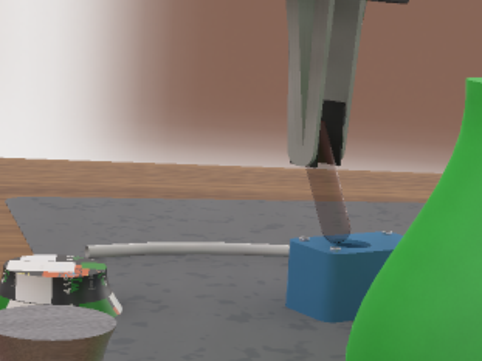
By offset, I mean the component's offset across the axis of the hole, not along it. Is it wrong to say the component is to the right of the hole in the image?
Yes
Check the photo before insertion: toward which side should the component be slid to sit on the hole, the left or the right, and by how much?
The right, 4.2 mm
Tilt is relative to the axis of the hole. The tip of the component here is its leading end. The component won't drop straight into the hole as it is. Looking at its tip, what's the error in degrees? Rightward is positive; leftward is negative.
+18.1°
